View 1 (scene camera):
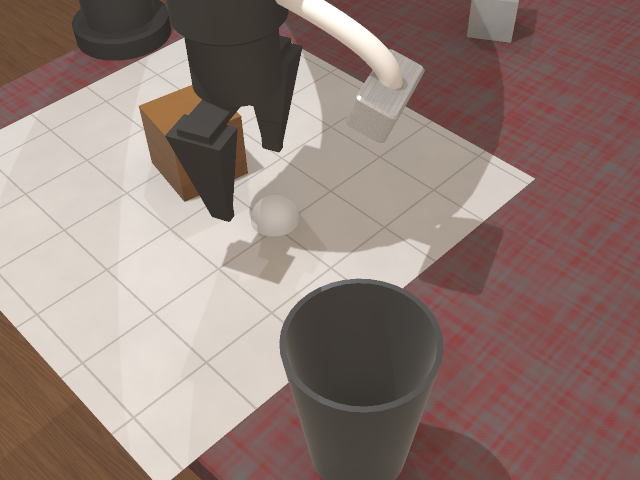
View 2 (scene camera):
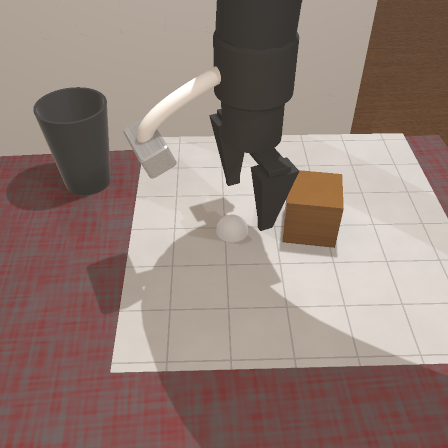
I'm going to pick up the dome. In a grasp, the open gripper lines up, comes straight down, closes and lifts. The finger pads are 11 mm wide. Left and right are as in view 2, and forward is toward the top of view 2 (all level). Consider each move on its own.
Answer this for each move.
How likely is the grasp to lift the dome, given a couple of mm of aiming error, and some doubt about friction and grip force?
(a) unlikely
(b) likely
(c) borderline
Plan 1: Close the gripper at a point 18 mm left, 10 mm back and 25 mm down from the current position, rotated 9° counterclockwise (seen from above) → c
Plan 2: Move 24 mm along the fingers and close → a
